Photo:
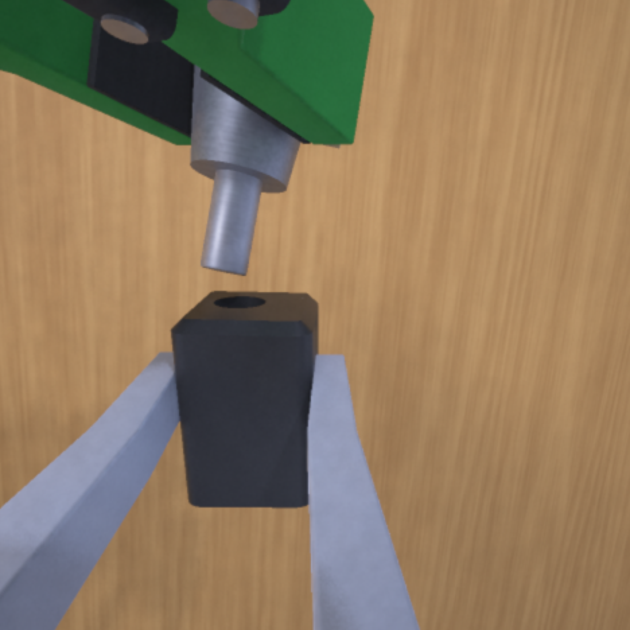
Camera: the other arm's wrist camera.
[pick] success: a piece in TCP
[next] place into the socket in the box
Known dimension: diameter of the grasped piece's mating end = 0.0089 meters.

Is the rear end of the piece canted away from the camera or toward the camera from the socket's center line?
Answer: away
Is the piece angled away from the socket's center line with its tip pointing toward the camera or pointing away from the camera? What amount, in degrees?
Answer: toward, 13.5°
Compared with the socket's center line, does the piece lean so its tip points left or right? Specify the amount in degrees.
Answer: left, 12.9°
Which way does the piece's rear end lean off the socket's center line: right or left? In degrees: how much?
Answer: right, 12.9°
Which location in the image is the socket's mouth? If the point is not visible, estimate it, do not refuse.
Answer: (240, 302)
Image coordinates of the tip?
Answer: (223, 271)
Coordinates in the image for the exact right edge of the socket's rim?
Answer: (266, 301)
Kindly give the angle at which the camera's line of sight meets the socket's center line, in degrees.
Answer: 76.4°
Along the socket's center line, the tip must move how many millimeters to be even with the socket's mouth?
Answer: 6.0 mm
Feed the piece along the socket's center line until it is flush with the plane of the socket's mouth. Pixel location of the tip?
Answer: (225, 301)
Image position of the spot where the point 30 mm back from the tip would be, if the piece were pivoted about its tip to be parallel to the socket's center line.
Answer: (212, 98)
